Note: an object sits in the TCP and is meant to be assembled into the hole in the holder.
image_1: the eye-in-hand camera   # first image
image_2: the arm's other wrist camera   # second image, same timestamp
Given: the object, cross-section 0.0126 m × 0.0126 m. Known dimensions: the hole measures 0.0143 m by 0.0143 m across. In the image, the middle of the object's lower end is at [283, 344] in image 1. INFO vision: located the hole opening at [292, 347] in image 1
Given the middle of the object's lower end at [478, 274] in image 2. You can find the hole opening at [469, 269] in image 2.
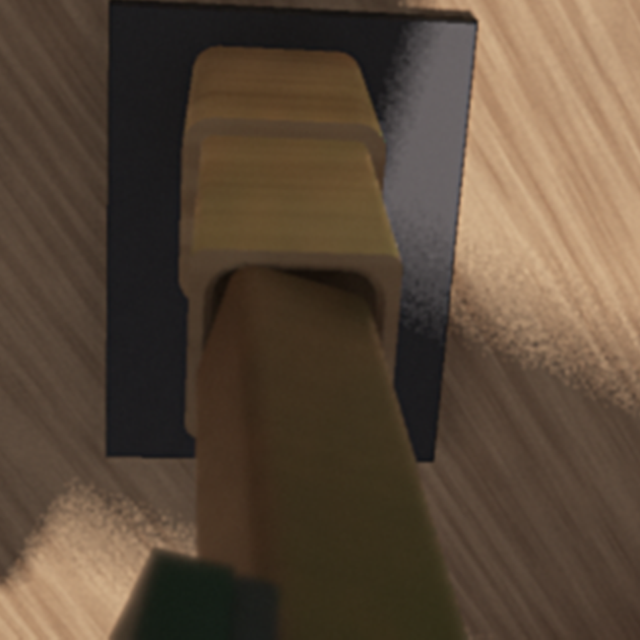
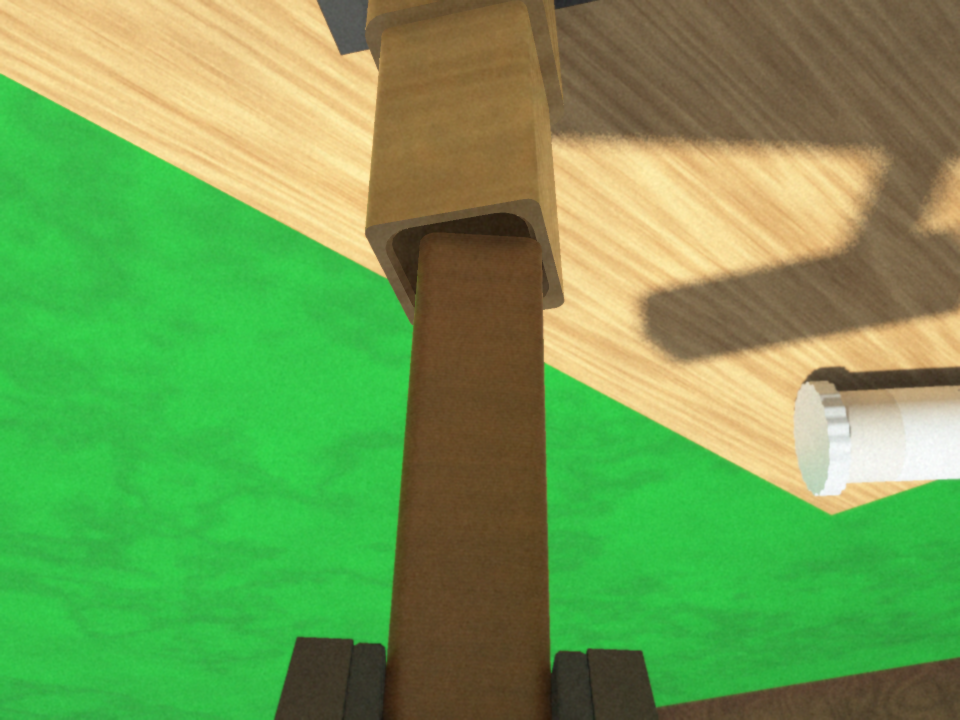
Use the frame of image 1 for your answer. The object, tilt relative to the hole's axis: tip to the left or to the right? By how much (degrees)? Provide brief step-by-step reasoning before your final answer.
Tip at [283, 344]
30 mm back along its center line: [312, 554]
If it were straight, that would be at [297, 553]
The difference has a component of 15.4 px to the right
At about 15.56 px/mm, that's 15.4 / 15.56 = 1.0 mm
Its tail end leans asin(1.0 / 30) = 2° that way, so its tip points to the left
=> Left, 2 degrees

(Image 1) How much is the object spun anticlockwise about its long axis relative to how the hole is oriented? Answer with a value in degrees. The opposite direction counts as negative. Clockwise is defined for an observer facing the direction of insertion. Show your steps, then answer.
Across its tip, its midline runs from [213, 324] to [351, 363]
Matched to the hole, that would run from [209, 343] to [355, 344]
So it's rolled about 17° clockwise
=> -17

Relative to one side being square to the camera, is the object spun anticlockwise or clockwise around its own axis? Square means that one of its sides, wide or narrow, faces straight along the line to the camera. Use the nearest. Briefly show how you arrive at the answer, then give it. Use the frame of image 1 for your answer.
Across its tip, its midline runs from [213, 324] to [351, 363]
Square to the camera, that would run from [210, 355] to [355, 333]
So it's rolled about 27° clockwise
=> Clockwise

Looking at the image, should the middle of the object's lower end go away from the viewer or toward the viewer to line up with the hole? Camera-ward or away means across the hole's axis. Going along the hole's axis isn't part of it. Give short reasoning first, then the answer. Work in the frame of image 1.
Image 1: tip at [283, 344], hole at [292, 347]
Image 2: tip at [478, 274], hole at [469, 269]
Let g be the gap along the axis, d the offset away from image 1's camera, and s the offset to the right in image 1
s ≈ -0.8 mm
In image 1 it looks -0.4 mm out along the axis: 0.45 g + 0.89 d + 0.01 s = -0.4
In image 2 it looks 0.5 mm out along the axis: 0.77 g - 0.6 d + 0.23 s = 0.5
Solving: g = 0.4 mm, d = -0.6 mm
=> Away

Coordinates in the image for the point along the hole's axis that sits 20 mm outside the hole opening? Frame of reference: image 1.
[302, 473]

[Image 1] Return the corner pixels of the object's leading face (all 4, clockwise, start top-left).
[238, 259], [376, 301], [326, 424], [190, 387]

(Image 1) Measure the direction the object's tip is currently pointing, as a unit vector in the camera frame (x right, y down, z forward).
[-0.12, -0.33, 0.94]

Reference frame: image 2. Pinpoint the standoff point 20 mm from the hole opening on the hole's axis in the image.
[470, 433]

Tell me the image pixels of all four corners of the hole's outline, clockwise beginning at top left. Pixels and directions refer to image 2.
[384, 236], [522, 212], [547, 299], [424, 317]

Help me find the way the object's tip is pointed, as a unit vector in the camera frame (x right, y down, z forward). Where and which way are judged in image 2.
[0.02, -0.83, 0.55]

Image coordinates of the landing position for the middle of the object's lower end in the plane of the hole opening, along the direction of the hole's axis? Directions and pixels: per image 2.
[478, 271]

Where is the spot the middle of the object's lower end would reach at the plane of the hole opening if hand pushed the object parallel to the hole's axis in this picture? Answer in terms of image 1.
[283, 342]
